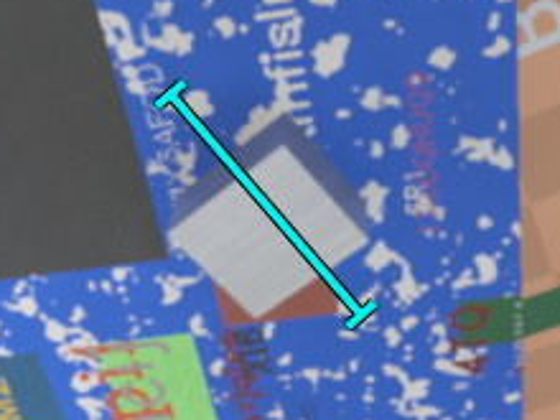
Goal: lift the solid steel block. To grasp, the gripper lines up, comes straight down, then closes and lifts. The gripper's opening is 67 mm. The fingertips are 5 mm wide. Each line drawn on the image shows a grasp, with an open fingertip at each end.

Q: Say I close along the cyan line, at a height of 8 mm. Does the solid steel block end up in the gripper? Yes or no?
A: Yes
